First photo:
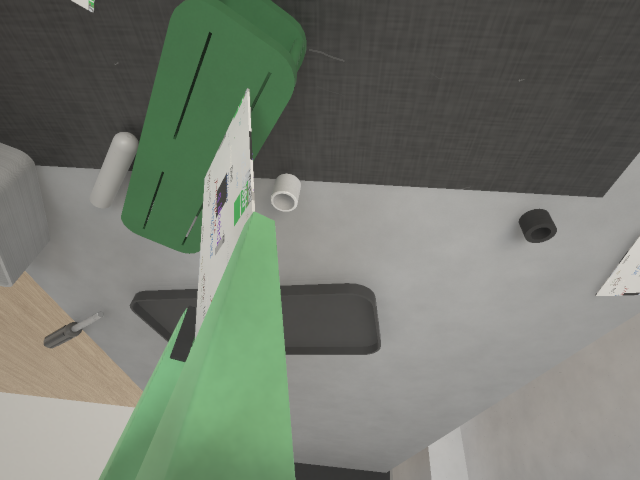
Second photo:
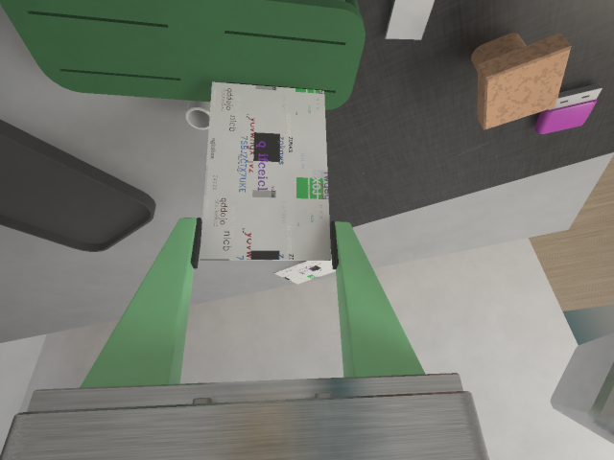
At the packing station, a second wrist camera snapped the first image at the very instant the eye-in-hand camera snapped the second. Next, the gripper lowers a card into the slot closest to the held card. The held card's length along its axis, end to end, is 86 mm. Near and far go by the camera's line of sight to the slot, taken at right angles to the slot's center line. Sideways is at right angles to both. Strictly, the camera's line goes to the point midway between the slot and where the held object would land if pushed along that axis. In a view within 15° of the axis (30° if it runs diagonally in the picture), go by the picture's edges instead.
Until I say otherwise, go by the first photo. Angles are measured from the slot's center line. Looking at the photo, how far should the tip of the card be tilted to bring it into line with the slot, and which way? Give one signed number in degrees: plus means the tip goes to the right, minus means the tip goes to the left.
16°
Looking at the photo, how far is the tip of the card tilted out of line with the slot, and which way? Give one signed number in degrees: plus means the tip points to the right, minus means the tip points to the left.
-16°
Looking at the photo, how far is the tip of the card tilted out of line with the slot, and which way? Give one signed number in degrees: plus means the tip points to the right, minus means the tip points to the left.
-16°
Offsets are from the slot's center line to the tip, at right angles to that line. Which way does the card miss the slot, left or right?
left
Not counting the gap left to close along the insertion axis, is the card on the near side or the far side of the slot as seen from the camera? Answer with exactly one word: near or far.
far
